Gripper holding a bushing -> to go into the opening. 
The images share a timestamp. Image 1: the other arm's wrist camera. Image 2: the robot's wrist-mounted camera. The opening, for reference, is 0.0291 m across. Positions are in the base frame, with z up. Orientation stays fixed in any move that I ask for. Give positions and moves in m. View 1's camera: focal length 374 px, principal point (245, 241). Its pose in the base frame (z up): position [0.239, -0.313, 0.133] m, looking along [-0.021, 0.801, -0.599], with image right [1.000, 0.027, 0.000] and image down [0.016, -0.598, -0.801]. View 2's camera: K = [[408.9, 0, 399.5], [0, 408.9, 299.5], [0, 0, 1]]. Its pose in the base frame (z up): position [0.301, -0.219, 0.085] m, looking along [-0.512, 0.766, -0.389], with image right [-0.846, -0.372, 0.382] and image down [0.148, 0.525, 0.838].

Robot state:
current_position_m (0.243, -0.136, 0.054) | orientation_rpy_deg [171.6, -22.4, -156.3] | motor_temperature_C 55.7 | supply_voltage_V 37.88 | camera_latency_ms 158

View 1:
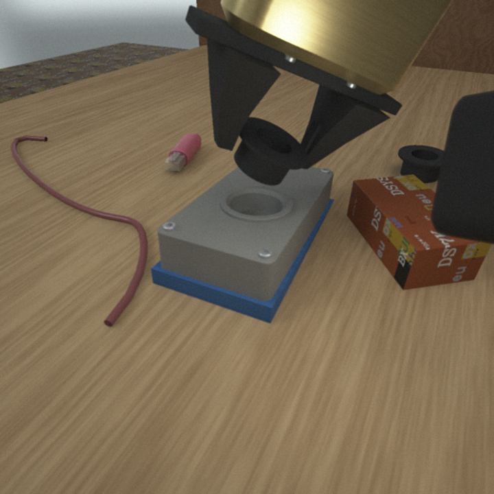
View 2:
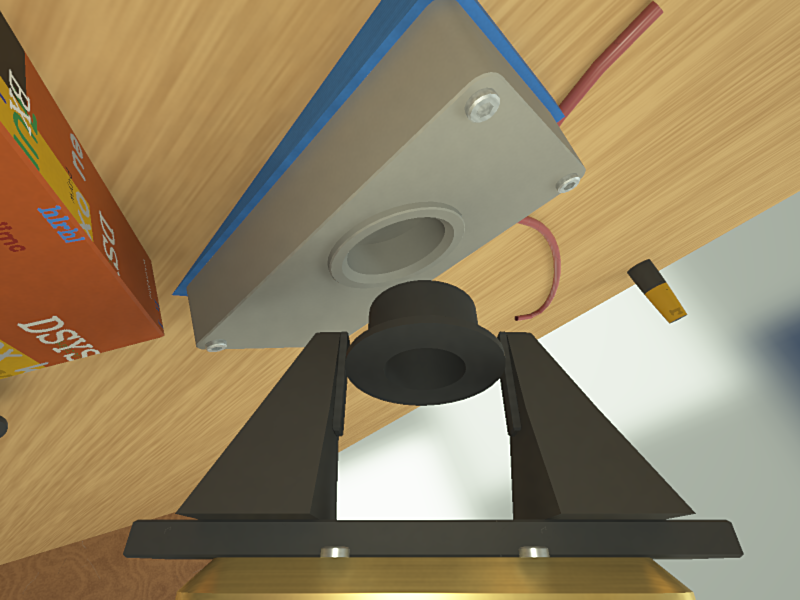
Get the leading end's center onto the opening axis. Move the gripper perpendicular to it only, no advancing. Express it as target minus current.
(0.000, 0.000, 0.000)
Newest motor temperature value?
55.7 C
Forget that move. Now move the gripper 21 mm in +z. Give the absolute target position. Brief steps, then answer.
Now at (0.243, -0.136, 0.054)
Move by (0.000, 0.000, 0.021)
x: 0.243 + 0.000 = 0.243
y: -0.136 + 0.000 = -0.136
z: 0.054 + 0.021 = 0.075
So: (0.243, -0.136, 0.075)
